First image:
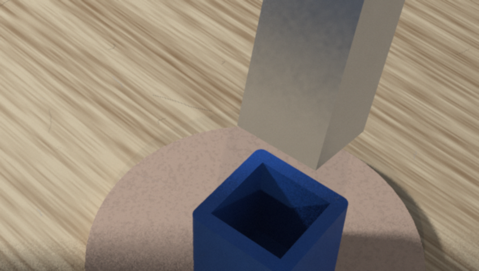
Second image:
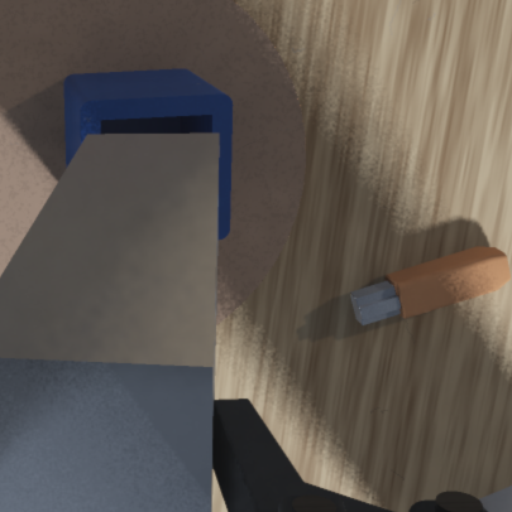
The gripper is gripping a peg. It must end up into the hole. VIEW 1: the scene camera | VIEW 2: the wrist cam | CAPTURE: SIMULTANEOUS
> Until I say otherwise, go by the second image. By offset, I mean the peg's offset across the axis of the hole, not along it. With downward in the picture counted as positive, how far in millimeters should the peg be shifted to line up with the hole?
+3.7 mm
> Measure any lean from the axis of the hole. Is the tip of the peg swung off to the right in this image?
Yes.
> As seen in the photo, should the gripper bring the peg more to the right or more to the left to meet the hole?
It should bring it more to the right.
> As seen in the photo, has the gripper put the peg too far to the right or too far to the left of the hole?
It has put it too far to the left.
